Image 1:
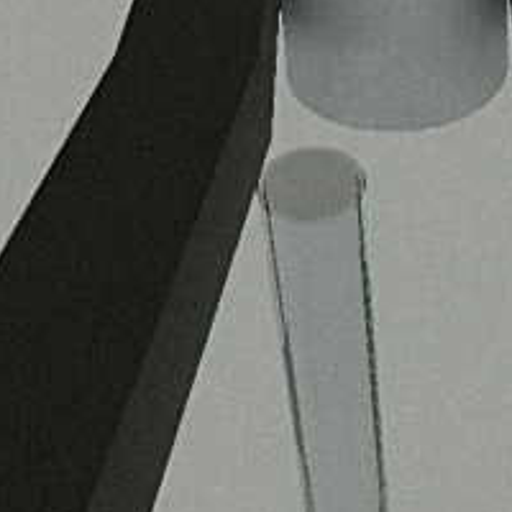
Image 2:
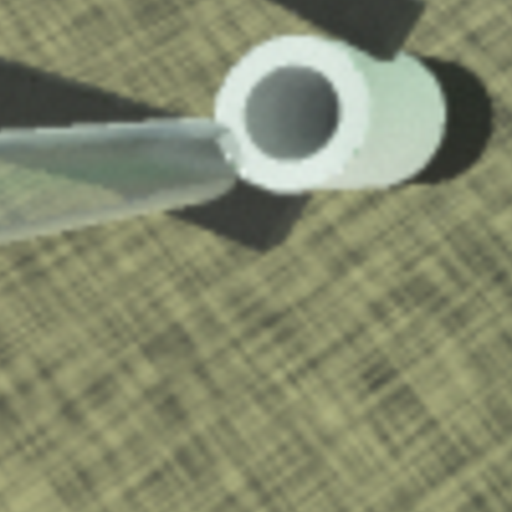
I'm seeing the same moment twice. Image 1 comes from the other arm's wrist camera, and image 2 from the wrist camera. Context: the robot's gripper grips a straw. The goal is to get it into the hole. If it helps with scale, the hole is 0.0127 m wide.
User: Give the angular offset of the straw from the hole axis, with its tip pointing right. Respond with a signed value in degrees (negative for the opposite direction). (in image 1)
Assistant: -1

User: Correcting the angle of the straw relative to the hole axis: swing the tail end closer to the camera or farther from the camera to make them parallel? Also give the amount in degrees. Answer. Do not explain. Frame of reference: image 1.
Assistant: Closer, 6°

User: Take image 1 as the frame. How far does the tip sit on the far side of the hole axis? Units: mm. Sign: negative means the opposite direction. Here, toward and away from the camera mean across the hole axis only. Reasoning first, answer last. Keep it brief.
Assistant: Image 1: tip at (311, 184), hole at (396, 68)
Image 2: tip at (198, 160), hole at (292, 113)
Let g be the gap along the axis, d the offset away from image 1's camera, and s the offset to the right in image 1
s ≈ -8.8 mm
In image 1 it looks 10.8 mm out along the axis: 0.82 g - 0.57 d - 0.02 s = 10.8
In image 2 it looks 10.1 mm out along the axis: 0.37 g - 0.82 d - 0.44 s = 10.1
Solving: g = 11.2 mm, d = -2.5 mm
=> -2.5

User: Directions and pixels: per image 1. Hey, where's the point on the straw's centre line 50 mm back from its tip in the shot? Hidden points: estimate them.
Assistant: (343, 480)

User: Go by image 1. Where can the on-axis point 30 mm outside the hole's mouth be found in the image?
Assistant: (406, 303)

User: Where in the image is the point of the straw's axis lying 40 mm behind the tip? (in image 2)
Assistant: (58, 179)

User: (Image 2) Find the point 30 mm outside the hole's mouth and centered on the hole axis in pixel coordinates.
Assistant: (187, 107)

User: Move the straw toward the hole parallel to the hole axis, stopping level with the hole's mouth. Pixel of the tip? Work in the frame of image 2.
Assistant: (236, 159)

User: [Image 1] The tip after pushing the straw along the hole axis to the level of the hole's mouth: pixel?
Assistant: (303, 91)
